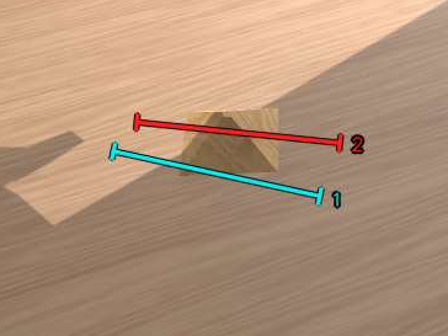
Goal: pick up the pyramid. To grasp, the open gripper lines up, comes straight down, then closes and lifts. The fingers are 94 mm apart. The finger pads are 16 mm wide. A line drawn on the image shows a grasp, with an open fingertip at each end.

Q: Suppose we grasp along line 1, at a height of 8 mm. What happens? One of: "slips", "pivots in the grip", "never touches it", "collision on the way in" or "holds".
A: never touches it
